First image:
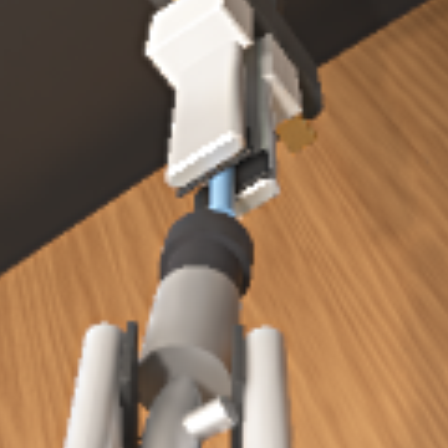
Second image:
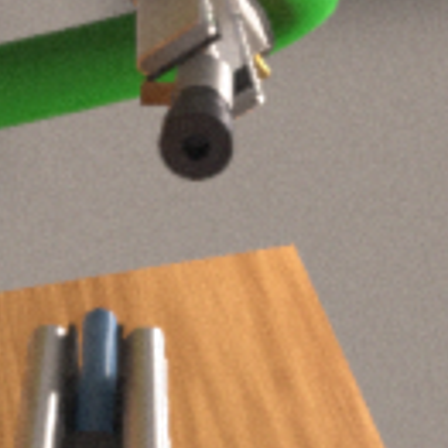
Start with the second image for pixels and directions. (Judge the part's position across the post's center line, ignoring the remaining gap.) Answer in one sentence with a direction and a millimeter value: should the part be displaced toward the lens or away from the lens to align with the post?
It should be displaced 10.1 mm away from the lens.
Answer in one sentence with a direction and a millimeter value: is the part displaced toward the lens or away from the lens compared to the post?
It is displaced 10.1 mm toward the lens.
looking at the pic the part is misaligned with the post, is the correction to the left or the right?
to the left
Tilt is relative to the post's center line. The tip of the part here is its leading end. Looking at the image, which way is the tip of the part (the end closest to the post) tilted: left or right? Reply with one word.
left
